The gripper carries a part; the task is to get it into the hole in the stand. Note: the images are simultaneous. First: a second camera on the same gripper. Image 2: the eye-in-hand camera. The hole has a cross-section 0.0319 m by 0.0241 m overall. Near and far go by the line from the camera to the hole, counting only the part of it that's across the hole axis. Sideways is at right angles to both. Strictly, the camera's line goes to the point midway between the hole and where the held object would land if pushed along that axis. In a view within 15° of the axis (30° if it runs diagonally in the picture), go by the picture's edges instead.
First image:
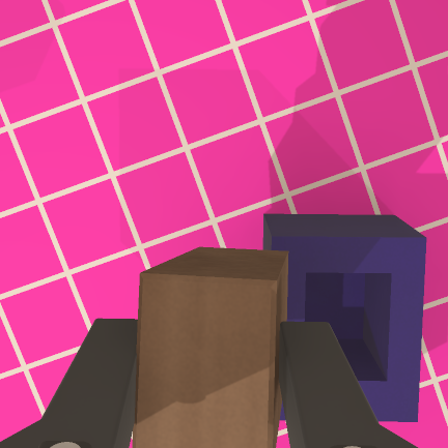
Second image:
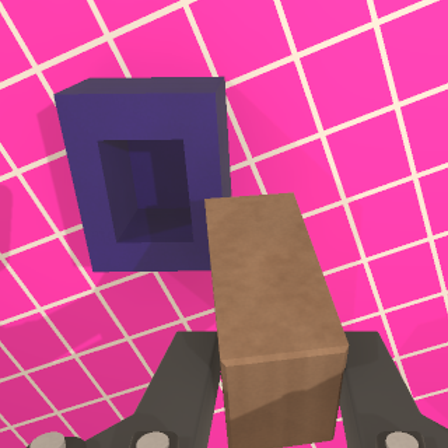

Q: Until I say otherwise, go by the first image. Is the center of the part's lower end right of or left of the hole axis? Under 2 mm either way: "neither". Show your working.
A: Tip at (241, 309), hole at (346, 327)
Gap along the axis ≈ 12.4 mm
Pushed straight in, it lands at (240, 292)
Its miss has a component of 89.8 px left
Scale that way ≈ 3.53 px/mm
Offset = 89.8 / 3.53 = 25.4 mm
=> Left

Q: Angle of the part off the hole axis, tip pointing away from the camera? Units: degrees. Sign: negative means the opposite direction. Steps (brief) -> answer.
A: Tip at (241, 309)
50 mm back along its center line: (209, 362)
If it were straight, that would be at (253, 418)
The difference has a component of 61.7 px toward the camera
At about 5.45 px/mm, that's 61.7 / 5.45 = 11.3 mm
Its back end leans asin(11.3 / 50) = 13° that way, so its tip points away from the camera
=> +13

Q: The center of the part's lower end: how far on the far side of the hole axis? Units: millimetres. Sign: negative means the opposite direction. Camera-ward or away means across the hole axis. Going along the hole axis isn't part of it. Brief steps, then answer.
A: The first image: tip at (241, 309), hole at (346, 327)
The second image: tip at (250, 241), hole at (148, 193)
Let g be the gap along the axis, d the offset away from the first image's camera, and s the offset to the right in the first image
s ≈ -25.4 mm
In the first image it looks -15.7 mm out along the axis: 0.44 g + 0.89 d + 0.15 s = -15.7
In the second image it looks -4.0 mm out along the axis: 0.42 g - 0.51 d + 0.75 s = -4.0
Solving: g = 12.3 mm, d = -19.4 mm
=> -19.4

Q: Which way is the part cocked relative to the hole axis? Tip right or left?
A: Right

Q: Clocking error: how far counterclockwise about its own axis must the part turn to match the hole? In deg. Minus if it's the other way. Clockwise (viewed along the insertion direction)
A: +1
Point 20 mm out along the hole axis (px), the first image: (364, 360)
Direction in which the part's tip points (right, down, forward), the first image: [0.16, 0.08, 0.98]
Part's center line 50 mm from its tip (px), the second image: (279, 383)
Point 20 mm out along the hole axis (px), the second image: (130, 221)
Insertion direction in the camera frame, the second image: [0.00, -0.49, 0.87]
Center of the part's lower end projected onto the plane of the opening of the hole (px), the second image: (252, 223)

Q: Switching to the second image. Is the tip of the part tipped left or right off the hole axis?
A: Left

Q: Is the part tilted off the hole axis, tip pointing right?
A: No

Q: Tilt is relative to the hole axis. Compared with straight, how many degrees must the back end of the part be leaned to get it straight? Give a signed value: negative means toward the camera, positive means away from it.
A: -7°
